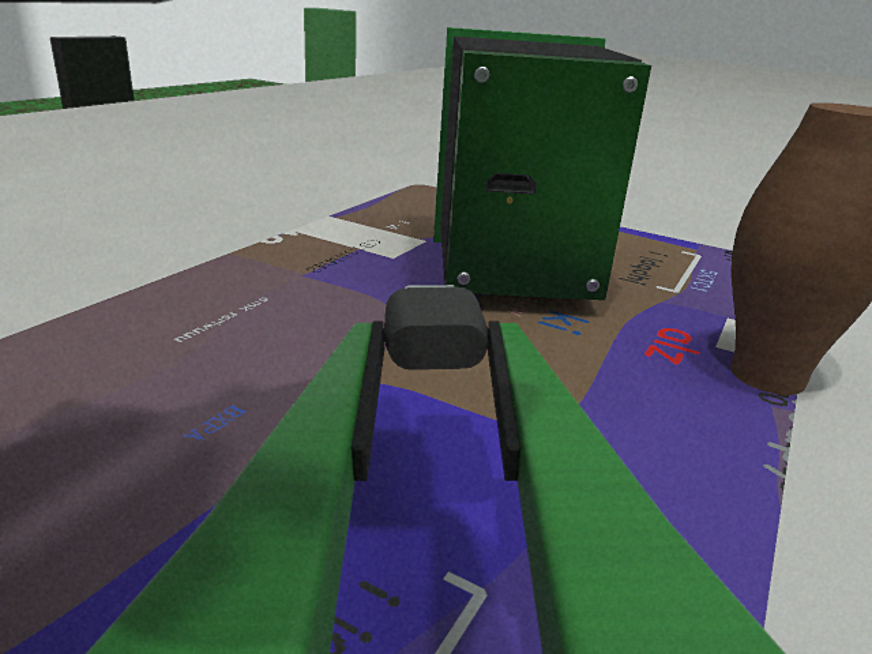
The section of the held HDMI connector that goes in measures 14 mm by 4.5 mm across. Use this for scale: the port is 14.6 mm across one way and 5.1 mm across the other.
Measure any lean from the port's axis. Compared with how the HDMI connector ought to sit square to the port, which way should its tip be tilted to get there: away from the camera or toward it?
Toward it
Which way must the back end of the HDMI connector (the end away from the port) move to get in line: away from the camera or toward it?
Away from the camera
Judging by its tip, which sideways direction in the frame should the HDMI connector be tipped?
Right
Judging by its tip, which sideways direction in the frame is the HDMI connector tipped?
Left
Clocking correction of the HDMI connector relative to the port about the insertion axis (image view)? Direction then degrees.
CW 3.6 deg
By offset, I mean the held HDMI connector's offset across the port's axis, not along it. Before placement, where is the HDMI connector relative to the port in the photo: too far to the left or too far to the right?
It's too far to the left.
